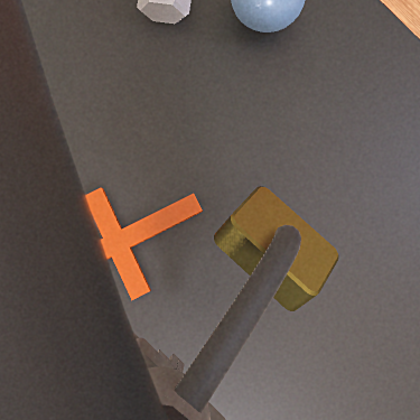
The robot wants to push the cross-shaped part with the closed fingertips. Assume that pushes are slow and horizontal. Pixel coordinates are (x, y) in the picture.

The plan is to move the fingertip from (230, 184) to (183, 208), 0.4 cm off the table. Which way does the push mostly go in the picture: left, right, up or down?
left

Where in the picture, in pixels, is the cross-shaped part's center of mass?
(117, 243)

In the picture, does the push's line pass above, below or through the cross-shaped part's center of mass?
Through it

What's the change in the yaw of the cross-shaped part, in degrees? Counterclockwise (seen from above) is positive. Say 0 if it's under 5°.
0
